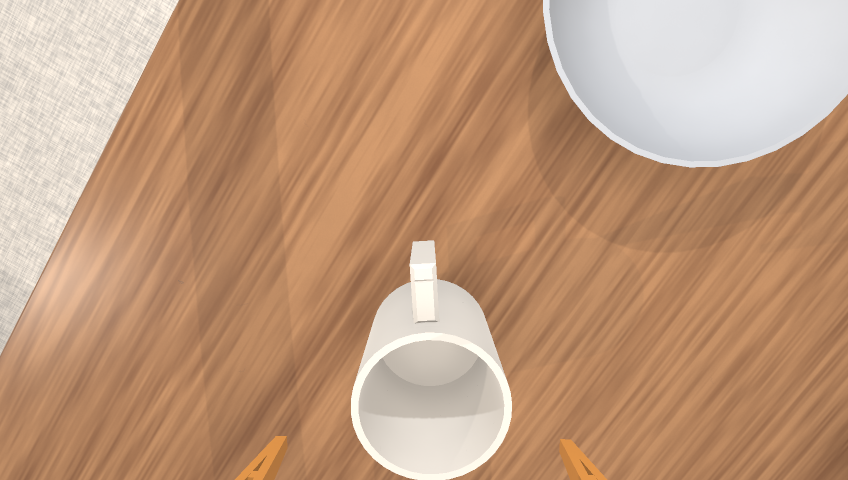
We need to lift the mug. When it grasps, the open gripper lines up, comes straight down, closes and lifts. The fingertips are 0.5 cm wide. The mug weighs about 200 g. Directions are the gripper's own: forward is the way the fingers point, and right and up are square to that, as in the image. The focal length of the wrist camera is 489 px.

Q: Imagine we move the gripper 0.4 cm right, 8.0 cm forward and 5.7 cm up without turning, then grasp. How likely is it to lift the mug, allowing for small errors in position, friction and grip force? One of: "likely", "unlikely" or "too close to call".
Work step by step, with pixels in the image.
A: Open fingertips: [337, 236] and [530, 238]
Their height above the table: 6.0 cm
Way in: clear.
Between the pads: nothing. They close 0.7 cm to the side of it.
Answer: unlikely

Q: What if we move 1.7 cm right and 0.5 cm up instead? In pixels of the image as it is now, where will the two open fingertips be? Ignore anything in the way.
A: [336, 429] and [610, 432]

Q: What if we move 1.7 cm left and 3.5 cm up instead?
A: [231, 345] and [514, 348]

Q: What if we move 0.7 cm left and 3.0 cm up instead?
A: [261, 359] and [542, 362]
